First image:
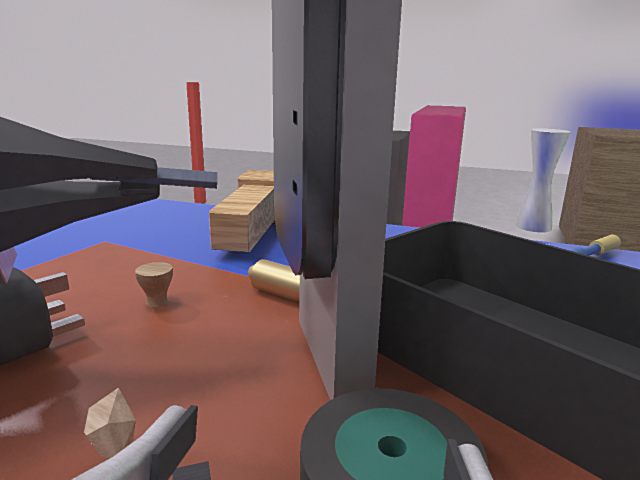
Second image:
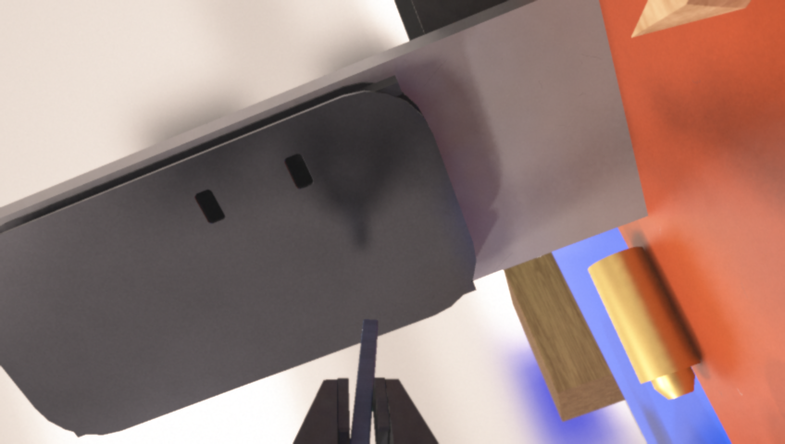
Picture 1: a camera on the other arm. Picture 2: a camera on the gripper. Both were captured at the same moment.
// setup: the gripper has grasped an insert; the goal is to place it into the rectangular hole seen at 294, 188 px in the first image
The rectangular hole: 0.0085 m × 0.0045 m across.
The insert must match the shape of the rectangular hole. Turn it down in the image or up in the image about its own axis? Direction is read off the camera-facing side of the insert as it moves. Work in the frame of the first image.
Up
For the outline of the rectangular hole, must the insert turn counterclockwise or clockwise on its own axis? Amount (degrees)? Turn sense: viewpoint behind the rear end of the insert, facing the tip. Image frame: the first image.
Counterclockwise, 23.9 deg
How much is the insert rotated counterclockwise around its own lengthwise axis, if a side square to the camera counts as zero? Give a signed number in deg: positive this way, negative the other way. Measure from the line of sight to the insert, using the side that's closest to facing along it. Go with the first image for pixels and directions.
-35.9
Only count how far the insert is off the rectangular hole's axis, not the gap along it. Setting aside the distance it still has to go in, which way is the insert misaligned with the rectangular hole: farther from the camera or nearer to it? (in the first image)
Farther
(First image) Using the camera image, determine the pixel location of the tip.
(217, 180)
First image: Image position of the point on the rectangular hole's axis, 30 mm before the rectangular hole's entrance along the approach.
(207, 191)
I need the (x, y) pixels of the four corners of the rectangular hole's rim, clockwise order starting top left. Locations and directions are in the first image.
(292, 179), (297, 184), (297, 197), (292, 191)
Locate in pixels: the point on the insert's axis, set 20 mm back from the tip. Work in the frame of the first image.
(165, 176)
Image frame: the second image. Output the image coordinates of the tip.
(370, 333)
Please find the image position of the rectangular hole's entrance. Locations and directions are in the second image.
(299, 171)
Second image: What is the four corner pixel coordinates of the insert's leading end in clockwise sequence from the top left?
(363, 319), (378, 319), (377, 346), (362, 345)
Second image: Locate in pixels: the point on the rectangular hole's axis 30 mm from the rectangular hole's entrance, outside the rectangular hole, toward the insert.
(290, 219)
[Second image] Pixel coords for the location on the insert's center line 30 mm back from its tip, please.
(361, 430)
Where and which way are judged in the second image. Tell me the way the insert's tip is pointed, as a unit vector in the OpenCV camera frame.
[0.02, -0.44, 0.90]
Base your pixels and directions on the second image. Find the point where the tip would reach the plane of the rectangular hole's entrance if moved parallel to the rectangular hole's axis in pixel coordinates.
(365, 278)
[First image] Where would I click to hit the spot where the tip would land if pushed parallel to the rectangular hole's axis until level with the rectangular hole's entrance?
(279, 178)
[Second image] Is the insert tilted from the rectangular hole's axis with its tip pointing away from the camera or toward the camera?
Toward
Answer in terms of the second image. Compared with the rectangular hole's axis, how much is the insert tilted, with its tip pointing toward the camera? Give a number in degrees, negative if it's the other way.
2.9
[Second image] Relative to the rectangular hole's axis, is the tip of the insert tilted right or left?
Right
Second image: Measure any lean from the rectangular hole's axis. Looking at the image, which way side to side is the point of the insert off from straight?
Right
